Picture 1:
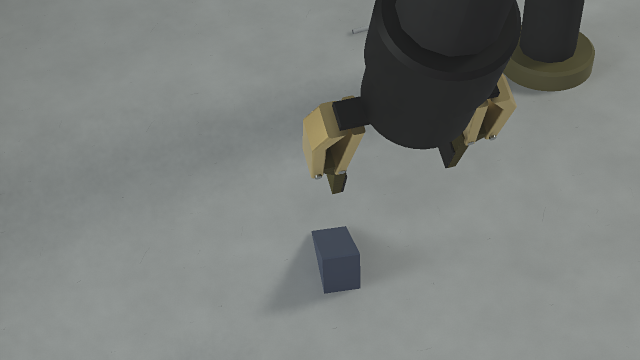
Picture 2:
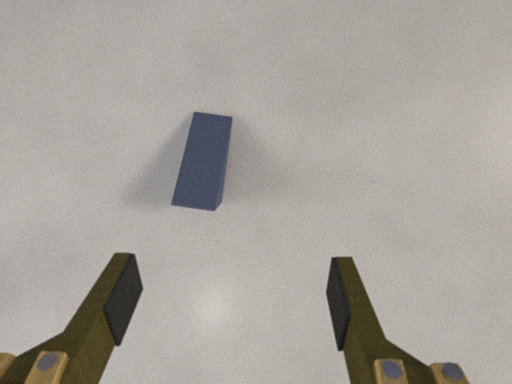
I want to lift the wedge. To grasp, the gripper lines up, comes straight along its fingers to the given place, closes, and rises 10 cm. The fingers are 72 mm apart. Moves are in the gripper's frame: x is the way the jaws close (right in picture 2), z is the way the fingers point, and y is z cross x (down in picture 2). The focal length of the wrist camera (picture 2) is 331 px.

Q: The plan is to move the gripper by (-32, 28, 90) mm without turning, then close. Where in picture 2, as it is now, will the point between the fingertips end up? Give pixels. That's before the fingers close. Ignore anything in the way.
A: (197, 203)

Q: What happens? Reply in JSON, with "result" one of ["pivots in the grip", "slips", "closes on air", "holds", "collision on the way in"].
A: {"result": "holds"}

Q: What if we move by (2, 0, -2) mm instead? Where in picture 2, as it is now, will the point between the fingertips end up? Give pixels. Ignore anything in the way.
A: (237, 276)
